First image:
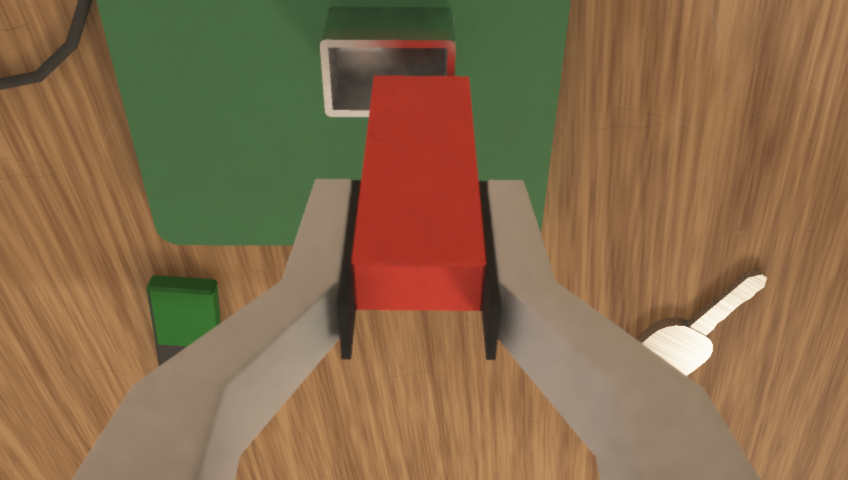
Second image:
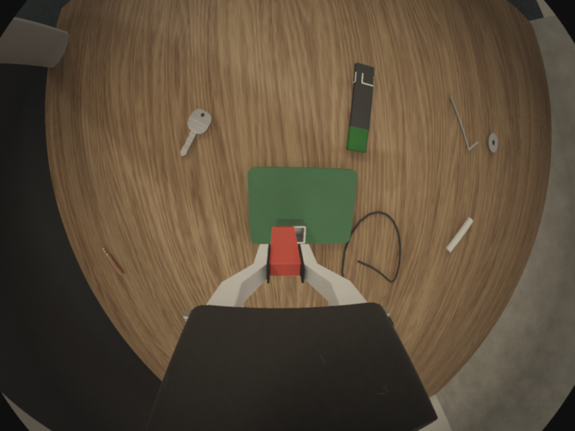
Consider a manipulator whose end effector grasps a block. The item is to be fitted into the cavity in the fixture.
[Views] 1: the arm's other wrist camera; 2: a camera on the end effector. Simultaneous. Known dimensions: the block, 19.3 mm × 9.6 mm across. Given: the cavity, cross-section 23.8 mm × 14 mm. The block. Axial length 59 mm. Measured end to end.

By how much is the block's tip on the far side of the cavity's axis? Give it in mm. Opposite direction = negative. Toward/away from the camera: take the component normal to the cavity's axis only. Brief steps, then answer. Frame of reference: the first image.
The first image: tip at [421, 96], cavity at [388, 79]
The second image: tip at [283, 231], cavity at [290, 235]
Let g be the gap along the axis, d the offset away from the first image's camera, and s the offset to the right in the first image
s ≈ 6.8 mm
In the first image it looks 2.7 mm out along the axis: 0.45 g + 0.89 d - 0.04 s = 2.7
In the second image it looks -3.8 mm out along the axis: 0.43 g - 0.89 d - 0.15 s = -3.8
Solving: g = 0.2 mm, d = 3.2 mm
Answer: 3.2
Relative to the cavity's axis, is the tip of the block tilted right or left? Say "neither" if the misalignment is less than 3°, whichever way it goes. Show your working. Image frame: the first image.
Tip at [421, 96]
50 mm back along its center line: [419, 248]
If it were straight, that would be at [420, 247]
The difference has a component of 1.6 px left
At about 6.39 px/mm, that's 1.6 / 6.39 = 0.3 mm
Its tail end leans asin(0.3 / 50) = 0° that way
Answer: neither
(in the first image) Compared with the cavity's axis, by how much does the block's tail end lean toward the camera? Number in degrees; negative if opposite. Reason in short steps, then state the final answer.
Tip at [421, 96]
50 mm back along its center line: [419, 248]
If it were straight, that would be at [420, 247]
The difference has a component of 1.9 px away from the camera
At about 4.99 px/mm, that's 1.9 / 4.99 = 0.4 mm
Its tail end leans asin(0.4 / 50) = 0° that way
Answer: 0
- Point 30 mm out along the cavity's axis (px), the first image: [382, 158]
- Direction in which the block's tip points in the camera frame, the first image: [0.00, -0.62, 0.78]
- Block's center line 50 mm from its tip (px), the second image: [284, 262]
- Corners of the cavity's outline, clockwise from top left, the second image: [277, 227], [304, 227], [303, 242], [277, 242]
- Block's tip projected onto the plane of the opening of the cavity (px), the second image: [283, 231]
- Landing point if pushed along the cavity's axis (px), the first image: [421, 95]
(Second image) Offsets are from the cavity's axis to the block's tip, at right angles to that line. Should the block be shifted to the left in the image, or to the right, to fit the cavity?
It should be shifted to the right.
